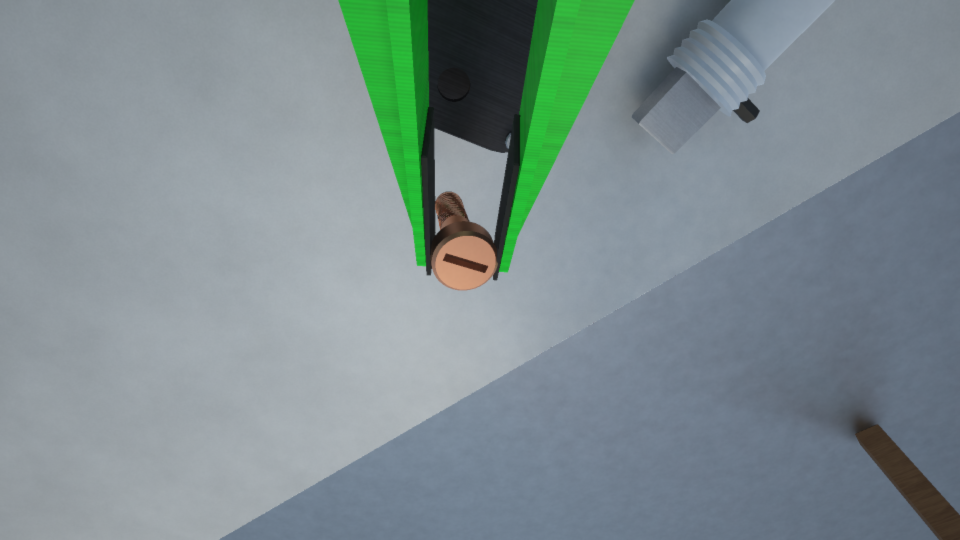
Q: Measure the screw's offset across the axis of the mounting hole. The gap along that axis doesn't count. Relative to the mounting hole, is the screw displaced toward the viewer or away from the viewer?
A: Away from the viewer

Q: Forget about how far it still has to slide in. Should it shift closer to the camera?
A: Yes

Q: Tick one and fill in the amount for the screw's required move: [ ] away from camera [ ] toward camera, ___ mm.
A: Toward camera, 31 mm

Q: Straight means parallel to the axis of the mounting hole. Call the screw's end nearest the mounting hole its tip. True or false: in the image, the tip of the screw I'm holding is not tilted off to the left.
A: False

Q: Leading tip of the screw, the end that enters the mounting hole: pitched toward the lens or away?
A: Away

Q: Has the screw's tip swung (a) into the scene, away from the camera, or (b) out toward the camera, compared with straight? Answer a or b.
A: a

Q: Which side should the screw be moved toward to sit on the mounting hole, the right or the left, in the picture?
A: right

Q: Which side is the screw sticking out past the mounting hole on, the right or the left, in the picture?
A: left

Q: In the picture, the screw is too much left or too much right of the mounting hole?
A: Too much left
